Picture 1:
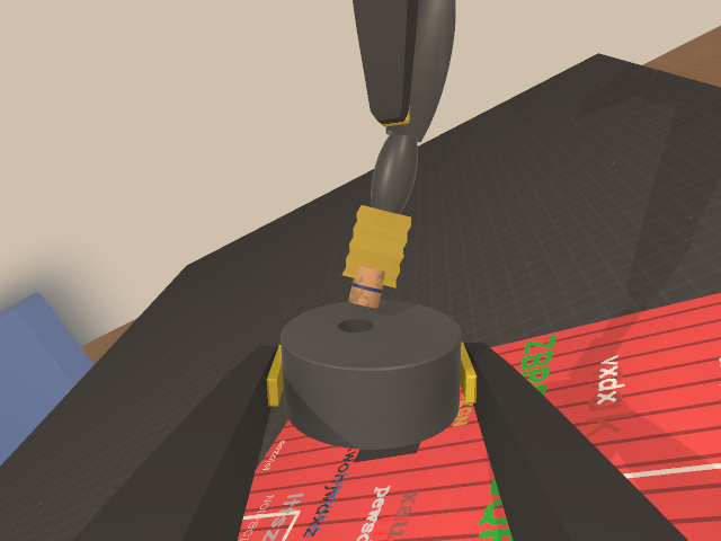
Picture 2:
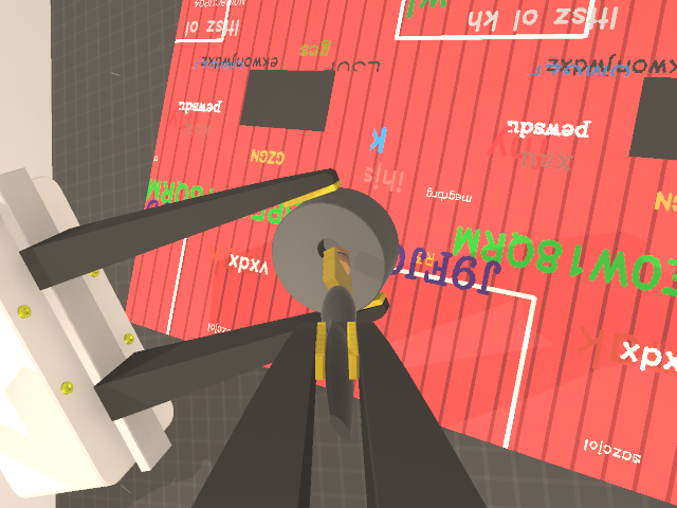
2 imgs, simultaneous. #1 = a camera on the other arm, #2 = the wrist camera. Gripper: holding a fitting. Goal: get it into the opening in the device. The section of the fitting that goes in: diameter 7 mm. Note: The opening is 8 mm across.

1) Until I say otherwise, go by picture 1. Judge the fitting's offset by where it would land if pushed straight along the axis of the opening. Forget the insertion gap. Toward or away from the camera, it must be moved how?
Toward the camera

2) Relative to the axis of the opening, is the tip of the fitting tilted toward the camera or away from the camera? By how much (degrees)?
toward, 15 deg

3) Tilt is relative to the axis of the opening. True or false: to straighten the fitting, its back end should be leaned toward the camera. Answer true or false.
true

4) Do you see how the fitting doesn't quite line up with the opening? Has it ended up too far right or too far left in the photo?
It's ended up too far right.

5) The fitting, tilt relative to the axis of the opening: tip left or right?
left

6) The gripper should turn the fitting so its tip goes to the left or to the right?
So the tip goes to the right.
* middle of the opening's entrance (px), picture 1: (355, 325)
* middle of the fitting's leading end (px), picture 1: (363, 304)
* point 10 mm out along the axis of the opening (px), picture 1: (354, 282)
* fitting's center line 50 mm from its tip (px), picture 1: (415, 86)
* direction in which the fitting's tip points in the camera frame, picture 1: [-0.23, 0.97, 0.03]
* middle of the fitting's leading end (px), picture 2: (337, 255)
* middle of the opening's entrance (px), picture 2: (329, 250)
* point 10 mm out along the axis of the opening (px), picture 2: (317, 261)
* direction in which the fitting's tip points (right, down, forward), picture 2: [-0.01, -0.50, 0.86]
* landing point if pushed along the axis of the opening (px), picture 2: (341, 251)
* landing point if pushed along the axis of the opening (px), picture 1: (363, 319)
